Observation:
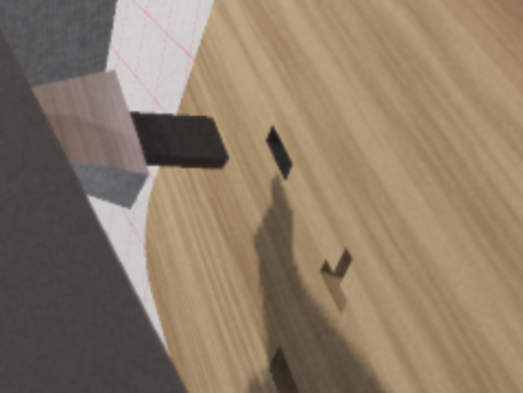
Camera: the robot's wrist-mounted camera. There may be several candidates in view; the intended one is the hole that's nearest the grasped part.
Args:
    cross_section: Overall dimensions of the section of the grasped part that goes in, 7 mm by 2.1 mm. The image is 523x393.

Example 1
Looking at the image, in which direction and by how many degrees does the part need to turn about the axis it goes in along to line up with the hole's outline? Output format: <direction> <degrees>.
counterclockwise 9
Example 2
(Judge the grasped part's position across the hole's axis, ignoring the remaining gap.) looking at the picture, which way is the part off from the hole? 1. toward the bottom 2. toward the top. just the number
2
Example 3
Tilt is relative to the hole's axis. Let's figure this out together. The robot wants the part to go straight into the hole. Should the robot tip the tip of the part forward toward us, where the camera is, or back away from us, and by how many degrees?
Forward toward us, 6 degrees.
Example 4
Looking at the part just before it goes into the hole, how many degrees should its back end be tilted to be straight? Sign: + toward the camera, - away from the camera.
-6°
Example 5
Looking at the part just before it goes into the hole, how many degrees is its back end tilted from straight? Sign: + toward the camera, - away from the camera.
+6°
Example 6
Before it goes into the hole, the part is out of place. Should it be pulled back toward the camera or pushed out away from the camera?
Pushed out
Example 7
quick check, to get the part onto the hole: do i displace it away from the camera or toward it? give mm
away from the camera, 1 mm
